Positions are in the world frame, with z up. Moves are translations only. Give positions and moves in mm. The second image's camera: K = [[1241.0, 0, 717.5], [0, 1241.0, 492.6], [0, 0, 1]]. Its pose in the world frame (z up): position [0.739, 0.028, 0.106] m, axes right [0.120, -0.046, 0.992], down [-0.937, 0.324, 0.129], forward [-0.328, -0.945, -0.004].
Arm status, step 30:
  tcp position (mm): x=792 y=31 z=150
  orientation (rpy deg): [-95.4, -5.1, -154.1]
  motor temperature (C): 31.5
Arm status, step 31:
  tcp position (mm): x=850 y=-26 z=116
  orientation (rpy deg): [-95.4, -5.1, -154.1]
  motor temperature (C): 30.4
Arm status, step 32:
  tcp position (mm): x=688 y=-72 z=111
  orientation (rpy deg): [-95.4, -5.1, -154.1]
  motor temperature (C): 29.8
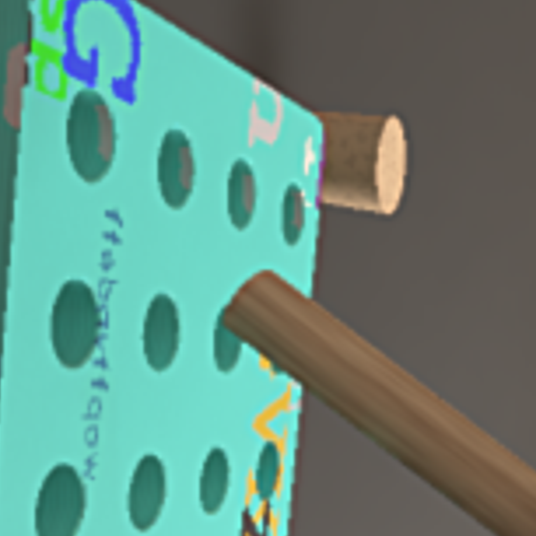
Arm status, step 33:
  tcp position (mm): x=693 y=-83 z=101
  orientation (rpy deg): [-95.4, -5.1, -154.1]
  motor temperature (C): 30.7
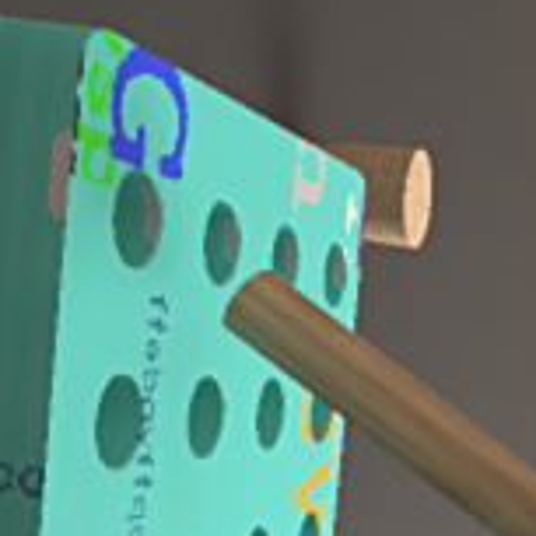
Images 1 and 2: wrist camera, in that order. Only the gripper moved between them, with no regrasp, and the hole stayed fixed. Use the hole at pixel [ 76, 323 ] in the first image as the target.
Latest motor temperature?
30.7 C
